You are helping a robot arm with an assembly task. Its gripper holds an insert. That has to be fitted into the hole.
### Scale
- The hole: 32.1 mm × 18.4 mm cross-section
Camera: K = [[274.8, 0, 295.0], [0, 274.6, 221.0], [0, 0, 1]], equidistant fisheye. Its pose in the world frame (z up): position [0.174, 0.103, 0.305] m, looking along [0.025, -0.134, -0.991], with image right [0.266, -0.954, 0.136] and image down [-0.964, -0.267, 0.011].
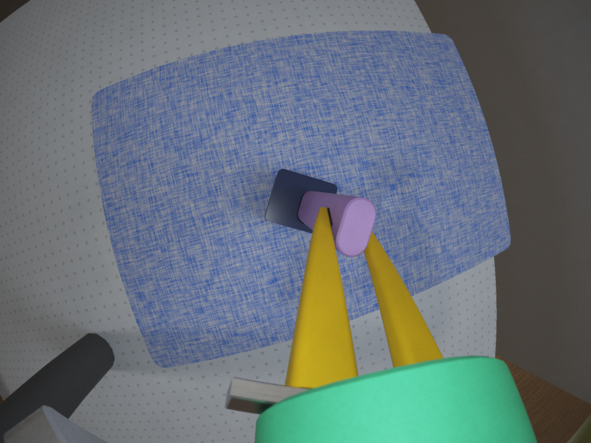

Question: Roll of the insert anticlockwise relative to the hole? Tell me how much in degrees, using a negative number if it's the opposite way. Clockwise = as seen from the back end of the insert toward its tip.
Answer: 0

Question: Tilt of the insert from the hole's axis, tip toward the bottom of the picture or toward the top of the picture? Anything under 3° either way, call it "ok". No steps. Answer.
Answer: Up

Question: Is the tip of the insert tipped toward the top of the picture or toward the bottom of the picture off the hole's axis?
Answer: Up

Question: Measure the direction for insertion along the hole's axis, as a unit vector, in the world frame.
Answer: [0.00, 0.00, -1.00]

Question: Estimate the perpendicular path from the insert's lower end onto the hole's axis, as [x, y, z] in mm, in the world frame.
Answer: [-0.9, 0.3, 0.0]
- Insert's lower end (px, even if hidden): (309,207)
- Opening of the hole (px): (307,208)
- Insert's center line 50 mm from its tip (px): (321,212)
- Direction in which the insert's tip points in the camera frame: [-0.14, -0.13, 0.98]
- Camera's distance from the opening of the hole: 26.9 cm

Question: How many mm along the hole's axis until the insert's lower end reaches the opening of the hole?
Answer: Can't tell exactly when looking along the axis: about 0 to 19 mm. A side view would settle it.
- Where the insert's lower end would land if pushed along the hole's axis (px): (308,207)
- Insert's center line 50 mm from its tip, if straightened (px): (320,204)
